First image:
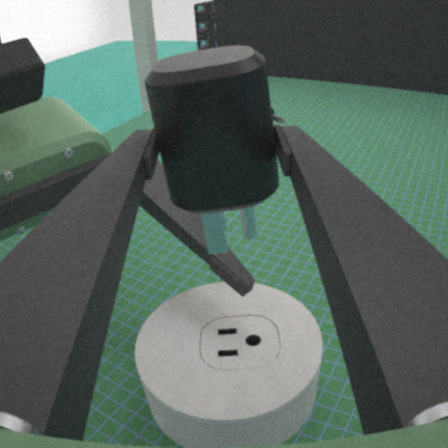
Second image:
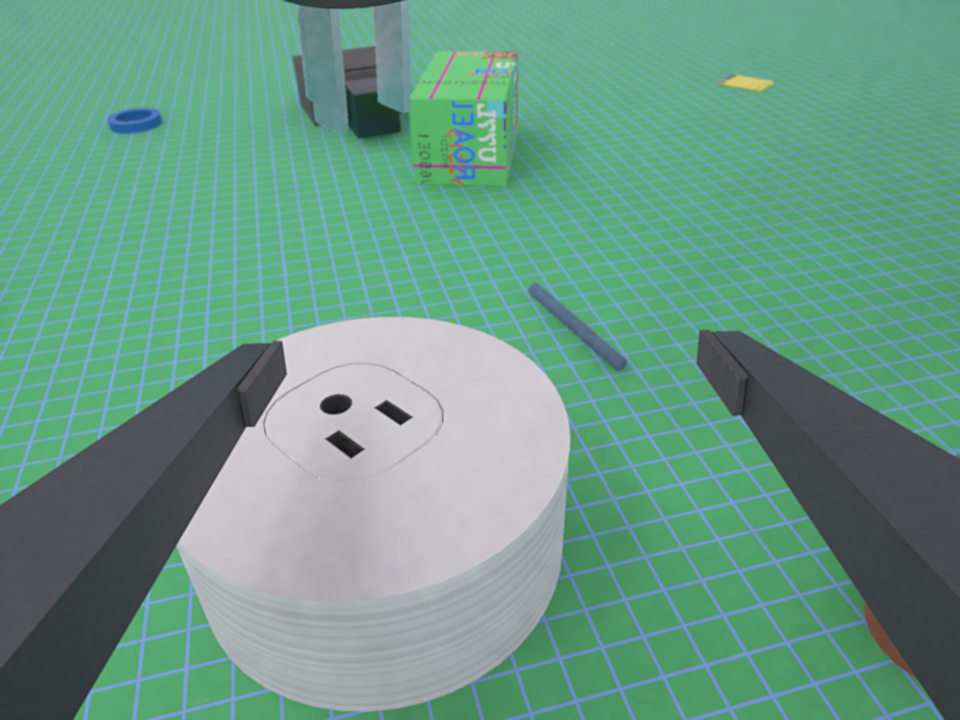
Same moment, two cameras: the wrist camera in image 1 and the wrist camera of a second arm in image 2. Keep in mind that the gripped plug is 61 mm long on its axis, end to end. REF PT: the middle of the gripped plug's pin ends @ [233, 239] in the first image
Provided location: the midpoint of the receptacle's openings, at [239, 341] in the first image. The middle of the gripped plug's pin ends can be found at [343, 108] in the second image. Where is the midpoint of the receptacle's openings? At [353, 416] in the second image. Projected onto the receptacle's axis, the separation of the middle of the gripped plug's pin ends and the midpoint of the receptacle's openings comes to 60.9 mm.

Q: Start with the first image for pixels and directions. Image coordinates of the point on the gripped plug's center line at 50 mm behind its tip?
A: [209, 96]
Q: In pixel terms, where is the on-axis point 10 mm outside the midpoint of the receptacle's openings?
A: [238, 325]
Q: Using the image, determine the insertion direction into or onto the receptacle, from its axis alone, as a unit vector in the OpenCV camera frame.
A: [0.08, 0.92, 0.39]
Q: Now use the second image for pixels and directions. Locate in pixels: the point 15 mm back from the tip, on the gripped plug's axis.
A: [335, 8]
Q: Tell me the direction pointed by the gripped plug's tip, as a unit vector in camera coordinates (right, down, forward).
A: [-0.04, 0.77, 0.64]
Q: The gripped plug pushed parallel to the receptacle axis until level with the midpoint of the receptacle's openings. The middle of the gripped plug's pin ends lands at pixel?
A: [382, 398]
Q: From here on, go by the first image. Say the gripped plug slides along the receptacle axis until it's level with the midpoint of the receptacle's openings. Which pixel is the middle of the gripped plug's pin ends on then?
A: [240, 354]
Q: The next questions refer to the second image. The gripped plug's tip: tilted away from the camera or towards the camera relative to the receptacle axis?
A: Away
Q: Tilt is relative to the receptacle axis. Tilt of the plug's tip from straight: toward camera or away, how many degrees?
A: Away, 4°
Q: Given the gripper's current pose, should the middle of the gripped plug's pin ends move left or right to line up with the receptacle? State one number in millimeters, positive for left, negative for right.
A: 6.4
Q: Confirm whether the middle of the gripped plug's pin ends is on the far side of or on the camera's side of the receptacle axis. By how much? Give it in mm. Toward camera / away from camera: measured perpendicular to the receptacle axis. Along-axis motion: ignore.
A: Far side, 4.5 mm
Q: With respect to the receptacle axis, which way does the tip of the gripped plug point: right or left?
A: Left
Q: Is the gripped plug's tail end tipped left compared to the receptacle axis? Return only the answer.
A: No
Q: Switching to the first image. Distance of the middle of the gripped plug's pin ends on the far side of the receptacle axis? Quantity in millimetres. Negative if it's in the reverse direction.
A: -7.8
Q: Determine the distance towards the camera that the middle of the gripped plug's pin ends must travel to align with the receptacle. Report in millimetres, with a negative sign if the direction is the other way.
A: -7.8
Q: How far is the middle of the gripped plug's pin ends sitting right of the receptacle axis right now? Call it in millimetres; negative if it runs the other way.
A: 0.1
